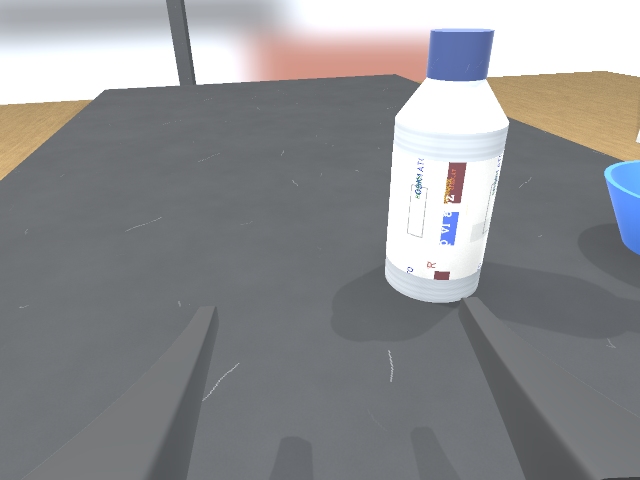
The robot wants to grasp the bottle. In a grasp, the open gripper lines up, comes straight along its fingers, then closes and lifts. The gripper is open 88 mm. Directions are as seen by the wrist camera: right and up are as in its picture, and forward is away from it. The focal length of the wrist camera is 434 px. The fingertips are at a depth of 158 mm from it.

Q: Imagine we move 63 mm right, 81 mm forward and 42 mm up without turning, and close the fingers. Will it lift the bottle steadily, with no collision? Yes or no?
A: Yes

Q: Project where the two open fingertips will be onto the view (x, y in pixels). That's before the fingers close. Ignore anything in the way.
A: (366, 212) and (525, 207)

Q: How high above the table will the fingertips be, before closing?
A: 44 mm
